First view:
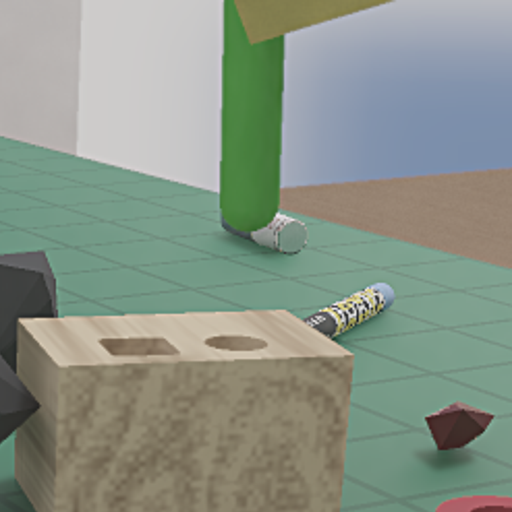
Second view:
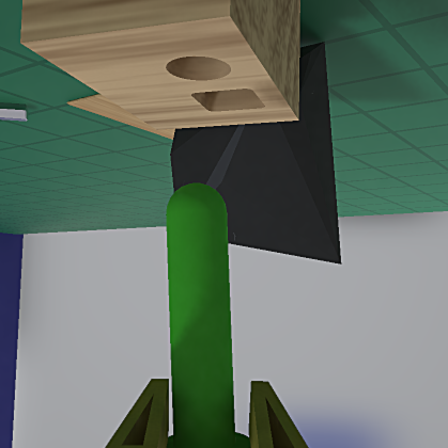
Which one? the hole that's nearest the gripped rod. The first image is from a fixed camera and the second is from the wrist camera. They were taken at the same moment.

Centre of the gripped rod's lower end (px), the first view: (248, 230)
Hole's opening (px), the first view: (235, 343)
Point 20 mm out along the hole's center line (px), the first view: (241, 259)
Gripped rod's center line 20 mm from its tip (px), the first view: (251, 144)
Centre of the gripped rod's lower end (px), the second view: (195, 183)
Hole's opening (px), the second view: (198, 69)
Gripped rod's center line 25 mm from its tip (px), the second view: (199, 296)
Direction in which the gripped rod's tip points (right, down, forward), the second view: [-0.04, -1.00, 0.05]
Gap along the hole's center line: 26.9 mm
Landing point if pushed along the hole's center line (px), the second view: (198, 67)
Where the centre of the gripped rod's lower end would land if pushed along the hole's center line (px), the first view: (241, 343)
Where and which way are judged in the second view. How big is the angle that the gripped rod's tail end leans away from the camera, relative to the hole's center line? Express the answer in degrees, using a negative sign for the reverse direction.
2
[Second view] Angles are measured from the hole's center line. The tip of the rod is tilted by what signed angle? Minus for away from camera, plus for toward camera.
+2°
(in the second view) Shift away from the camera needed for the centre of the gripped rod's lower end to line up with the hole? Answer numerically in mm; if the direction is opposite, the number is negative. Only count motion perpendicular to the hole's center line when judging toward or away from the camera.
1.2
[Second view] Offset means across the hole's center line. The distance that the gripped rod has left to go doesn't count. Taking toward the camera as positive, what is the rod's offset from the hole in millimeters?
1.2 mm
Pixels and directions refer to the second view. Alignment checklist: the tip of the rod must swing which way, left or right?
right
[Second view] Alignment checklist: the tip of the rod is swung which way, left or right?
left
